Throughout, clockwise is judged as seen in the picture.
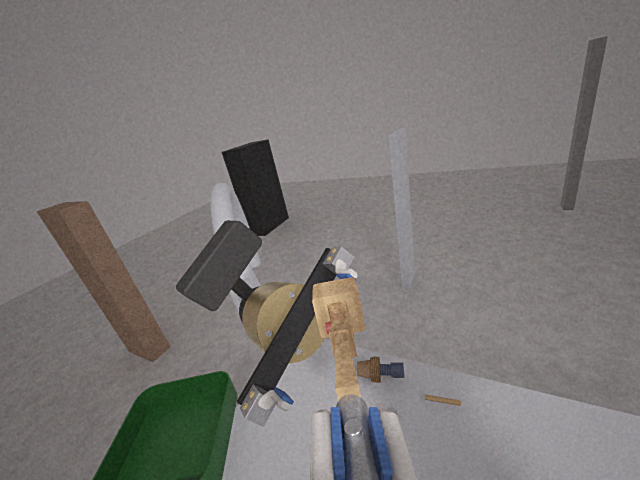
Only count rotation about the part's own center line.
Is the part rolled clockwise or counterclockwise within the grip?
counterclockwise
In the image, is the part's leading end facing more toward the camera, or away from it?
away
